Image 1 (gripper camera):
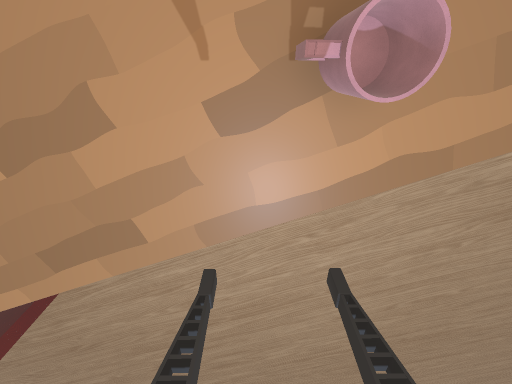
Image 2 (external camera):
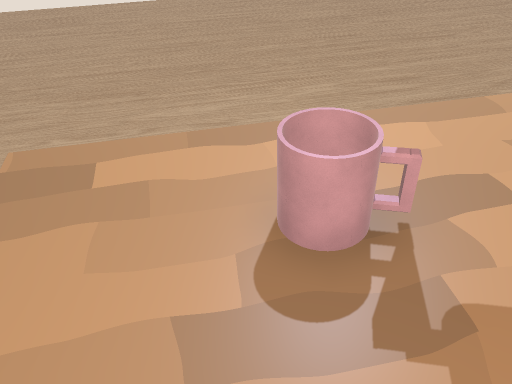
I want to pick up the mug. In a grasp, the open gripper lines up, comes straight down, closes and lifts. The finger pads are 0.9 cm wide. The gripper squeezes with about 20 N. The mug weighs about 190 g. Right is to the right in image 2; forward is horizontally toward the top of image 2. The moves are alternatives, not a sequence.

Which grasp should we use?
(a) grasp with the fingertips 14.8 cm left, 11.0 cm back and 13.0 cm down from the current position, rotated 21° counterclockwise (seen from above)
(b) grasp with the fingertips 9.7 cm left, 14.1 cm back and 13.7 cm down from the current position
(a)

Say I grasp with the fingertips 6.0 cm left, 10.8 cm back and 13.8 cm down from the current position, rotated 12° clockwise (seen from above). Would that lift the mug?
Yes

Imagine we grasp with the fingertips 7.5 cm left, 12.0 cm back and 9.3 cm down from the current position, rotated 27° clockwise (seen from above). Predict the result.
The fingers miss it, and close on air.

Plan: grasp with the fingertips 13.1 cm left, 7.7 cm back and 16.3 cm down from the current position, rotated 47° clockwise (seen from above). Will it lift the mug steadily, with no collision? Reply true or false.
true

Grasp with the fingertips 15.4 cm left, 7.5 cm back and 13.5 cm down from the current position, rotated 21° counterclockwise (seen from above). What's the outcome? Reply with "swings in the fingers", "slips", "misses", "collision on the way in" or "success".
collision on the way in
